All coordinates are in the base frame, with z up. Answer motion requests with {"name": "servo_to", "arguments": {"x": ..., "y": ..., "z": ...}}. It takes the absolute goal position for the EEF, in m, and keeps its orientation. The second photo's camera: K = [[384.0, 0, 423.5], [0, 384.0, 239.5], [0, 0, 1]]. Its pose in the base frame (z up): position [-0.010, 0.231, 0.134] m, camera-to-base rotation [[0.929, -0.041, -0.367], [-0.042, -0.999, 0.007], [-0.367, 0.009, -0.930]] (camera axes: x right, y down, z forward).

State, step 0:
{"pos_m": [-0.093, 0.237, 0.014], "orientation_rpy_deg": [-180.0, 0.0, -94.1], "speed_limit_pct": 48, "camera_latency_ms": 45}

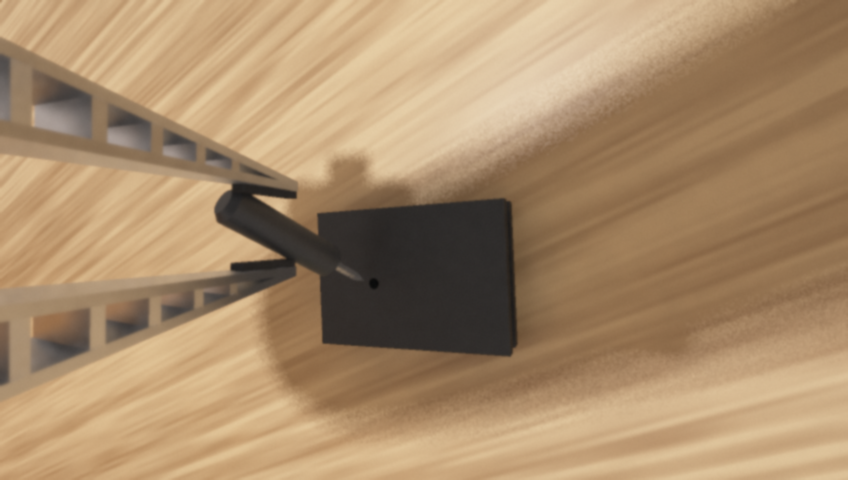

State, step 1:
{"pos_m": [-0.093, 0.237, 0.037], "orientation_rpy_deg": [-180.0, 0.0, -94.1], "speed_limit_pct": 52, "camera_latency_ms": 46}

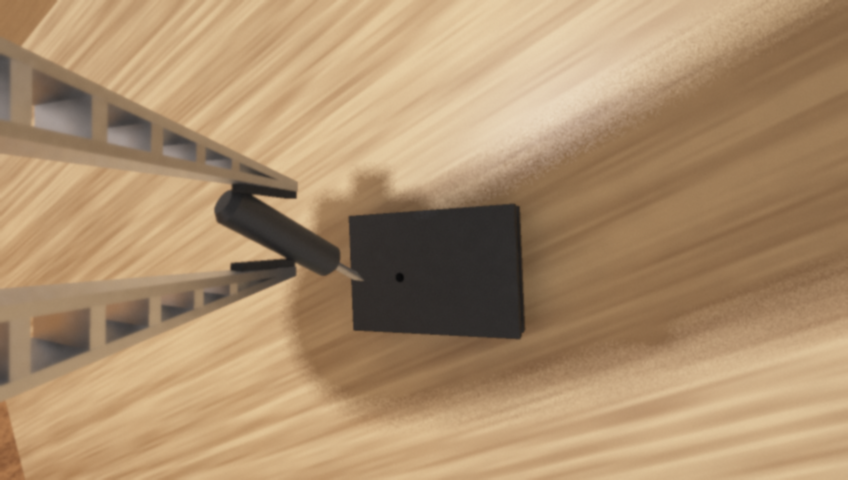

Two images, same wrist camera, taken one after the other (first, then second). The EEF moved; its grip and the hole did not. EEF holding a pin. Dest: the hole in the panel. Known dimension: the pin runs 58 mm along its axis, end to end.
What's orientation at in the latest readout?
[-180.0, 0.0, -94.1]
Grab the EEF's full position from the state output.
[-0.093, 0.237, 0.037]
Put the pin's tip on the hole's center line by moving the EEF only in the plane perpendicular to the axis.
{"name": "servo_to", "arguments": {"x": -0.090, "y": 0.236, "z": 0.037}}
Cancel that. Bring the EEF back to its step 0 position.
{"name": "servo_to", "arguments": {"x": -0.093, "y": 0.237, "z": 0.014}}
